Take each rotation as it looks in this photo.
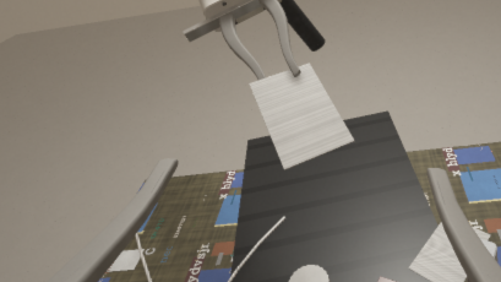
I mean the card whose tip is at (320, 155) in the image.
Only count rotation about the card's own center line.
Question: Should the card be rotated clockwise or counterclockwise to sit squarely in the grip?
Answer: counterclockwise
